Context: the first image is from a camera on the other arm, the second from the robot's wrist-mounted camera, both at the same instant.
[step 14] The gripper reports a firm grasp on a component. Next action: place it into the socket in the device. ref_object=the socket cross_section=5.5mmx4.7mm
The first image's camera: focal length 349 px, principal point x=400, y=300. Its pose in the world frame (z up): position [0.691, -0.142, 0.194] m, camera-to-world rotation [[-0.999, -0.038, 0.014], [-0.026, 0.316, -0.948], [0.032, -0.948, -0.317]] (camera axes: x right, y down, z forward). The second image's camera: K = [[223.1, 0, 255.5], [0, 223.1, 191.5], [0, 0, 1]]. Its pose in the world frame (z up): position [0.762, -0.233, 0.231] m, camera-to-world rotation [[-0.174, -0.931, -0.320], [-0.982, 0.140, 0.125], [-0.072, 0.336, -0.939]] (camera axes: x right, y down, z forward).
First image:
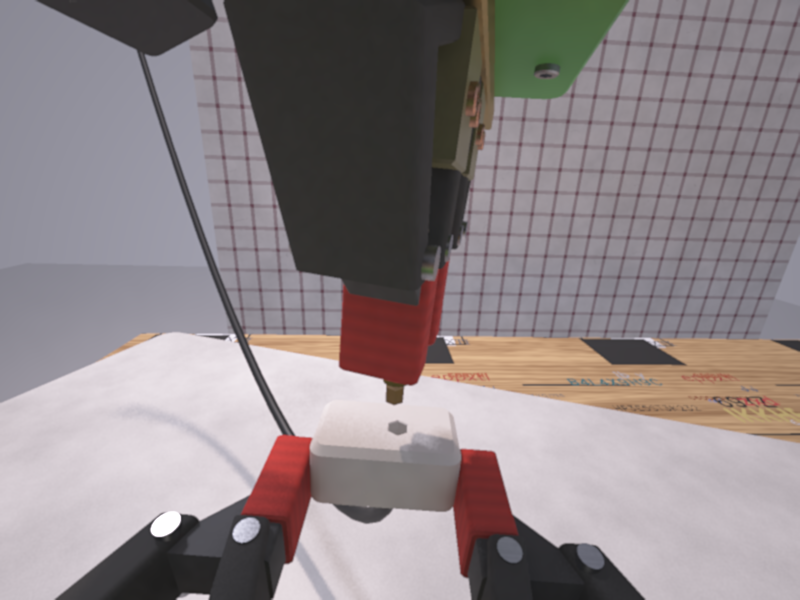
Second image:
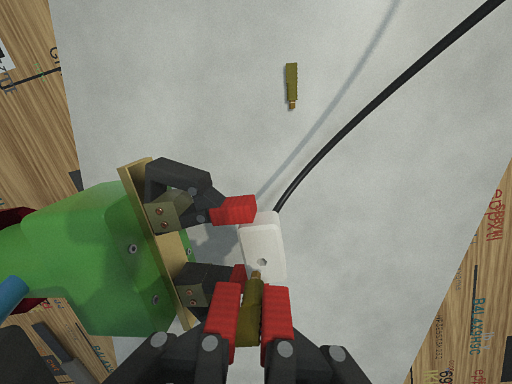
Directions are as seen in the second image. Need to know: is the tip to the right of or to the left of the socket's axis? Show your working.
Tip at x=256, y=273, socket at x=261, y=262
Gap along the axis ≈ 9.6 mm
Pushed straight in, it lands at x=257, y=260
Its miss has a component of 4.5 px to the left
Scale that way ≈ 1.96 px/mm
Offset = 4.5 / 1.96 = 2.3 mm
Answer: Left

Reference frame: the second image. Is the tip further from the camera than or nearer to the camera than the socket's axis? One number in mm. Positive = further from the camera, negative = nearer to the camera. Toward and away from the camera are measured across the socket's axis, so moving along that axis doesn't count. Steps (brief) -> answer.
The second image: tip at x=256, y=273, socket at x=261, y=262
The first image: tip at x=394, y=399, socket at x=398, y=427
Let g be the gap along the axis, d the offset away from the second image's camera, and s the offset to the right in the second image
s ≈ -2.3 mm
In the second image it looks 5.3 mm out along the axis: 0.64 g + 0.77 d + 0.01 s = 5.3
In the first image it looks 6.2 mm out along the axis: 0.78 g - 0.14 d + 0.61 s = 6.2
Solving: g = 9.6 mm, d = -1.0 mm
Answer: -1.0

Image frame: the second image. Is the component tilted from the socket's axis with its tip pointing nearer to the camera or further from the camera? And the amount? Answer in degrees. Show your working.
If it were straight, the component would be seen about 42° from end-on
It's seen about 43° from end-on
Its tail end leans 43 - 42 = 1° further from the camera, so its tip points nearer to the camera
Answer: 1° nearer

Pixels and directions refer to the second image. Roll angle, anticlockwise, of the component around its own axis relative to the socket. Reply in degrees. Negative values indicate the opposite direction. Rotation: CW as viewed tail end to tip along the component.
2

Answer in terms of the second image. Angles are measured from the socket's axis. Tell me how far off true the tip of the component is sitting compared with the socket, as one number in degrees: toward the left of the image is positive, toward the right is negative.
-2°

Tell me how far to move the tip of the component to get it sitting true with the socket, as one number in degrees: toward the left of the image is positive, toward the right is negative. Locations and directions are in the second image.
2°

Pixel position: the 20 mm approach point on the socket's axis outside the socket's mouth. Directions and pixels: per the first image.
x=403, y=357

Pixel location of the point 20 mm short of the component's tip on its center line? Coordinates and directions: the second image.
x=251, y=310

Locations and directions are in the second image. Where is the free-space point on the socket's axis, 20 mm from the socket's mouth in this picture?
x=259, y=293

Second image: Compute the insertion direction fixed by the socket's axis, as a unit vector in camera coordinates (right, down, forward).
[0.07, -0.37, 0.93]

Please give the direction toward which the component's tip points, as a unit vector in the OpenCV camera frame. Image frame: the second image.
[0.10, -0.38, 0.92]

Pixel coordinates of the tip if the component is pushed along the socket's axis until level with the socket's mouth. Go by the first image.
x=391, y=432
